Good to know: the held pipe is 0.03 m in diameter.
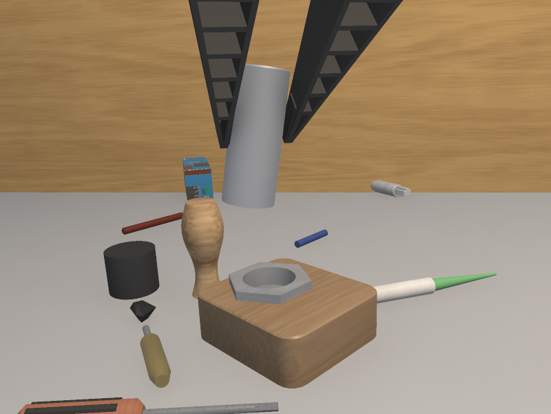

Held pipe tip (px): (248, 201)
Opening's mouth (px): (269, 277)
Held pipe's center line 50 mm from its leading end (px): (257, 112)
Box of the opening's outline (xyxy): [242, 266, 295, 288]
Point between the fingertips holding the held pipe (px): (254, 138)
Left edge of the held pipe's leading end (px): (221, 199)
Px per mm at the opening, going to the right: 1.7
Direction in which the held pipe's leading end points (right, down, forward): [-0.12, 0.97, 0.22]
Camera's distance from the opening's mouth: 28.6 cm
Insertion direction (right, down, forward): [0.04, 0.96, 0.27]
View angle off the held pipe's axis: 77 deg
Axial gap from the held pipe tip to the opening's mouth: 44 mm
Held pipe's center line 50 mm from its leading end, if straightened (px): (242, 112)
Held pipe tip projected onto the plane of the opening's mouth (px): (252, 274)

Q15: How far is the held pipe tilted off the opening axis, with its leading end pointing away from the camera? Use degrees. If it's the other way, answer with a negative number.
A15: -2

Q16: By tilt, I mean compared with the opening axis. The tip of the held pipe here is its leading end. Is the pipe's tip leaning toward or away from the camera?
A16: It's leaning toward the camera.

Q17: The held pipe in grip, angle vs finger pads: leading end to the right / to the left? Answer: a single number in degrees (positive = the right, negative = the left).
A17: -9

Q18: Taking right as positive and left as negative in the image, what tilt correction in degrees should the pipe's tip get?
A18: 9°

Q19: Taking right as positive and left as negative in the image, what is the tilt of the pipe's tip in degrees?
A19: -9°

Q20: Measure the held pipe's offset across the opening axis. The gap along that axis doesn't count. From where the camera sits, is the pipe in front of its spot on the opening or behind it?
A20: behind
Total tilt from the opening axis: 9 deg
